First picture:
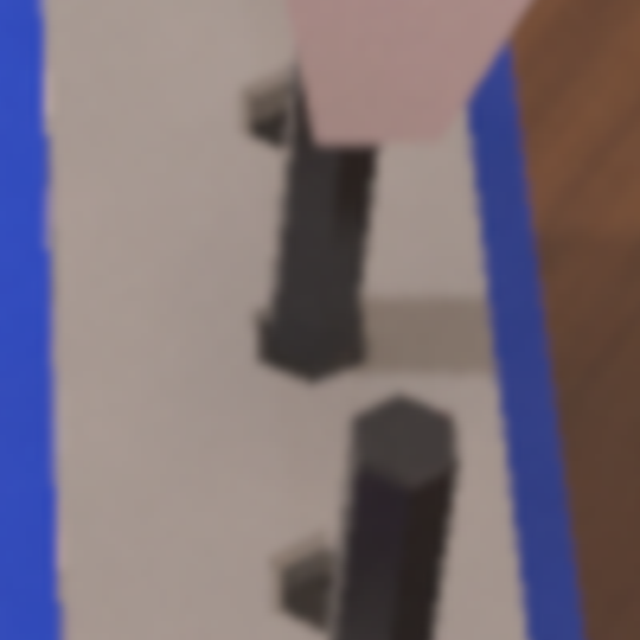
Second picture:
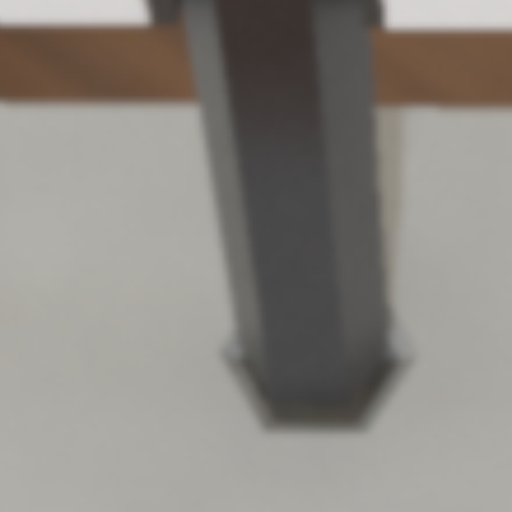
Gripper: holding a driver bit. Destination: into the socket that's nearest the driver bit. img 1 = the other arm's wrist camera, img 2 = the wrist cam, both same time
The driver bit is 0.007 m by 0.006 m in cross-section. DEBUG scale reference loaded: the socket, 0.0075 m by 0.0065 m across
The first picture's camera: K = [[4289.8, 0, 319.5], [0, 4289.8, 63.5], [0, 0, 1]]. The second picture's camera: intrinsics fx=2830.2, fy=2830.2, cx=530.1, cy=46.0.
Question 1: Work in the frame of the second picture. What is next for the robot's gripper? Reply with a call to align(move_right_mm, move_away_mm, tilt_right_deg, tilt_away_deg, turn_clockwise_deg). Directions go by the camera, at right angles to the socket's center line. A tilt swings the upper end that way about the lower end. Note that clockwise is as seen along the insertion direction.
align(0.2, -0.1, 0, 0, 0)
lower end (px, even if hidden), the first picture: (311, 332)
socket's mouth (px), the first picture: (310, 336)
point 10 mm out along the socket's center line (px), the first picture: (319, 247)
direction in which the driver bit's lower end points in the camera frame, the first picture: [-0.07, 0.67, 0.74]
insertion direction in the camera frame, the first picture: [-0.06, 0.67, 0.74]
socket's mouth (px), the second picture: (319, 352)
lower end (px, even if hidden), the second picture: (314, 349)
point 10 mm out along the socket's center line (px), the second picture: (307, 252)
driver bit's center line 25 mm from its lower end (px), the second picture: (282, 66)
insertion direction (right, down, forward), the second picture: [-0.01, 0.52, 0.85]
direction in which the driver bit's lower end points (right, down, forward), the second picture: [-0.02, 0.53, 0.85]
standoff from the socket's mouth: 0 mm
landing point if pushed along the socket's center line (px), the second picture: (314, 351)
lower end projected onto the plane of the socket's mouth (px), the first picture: (311, 334)
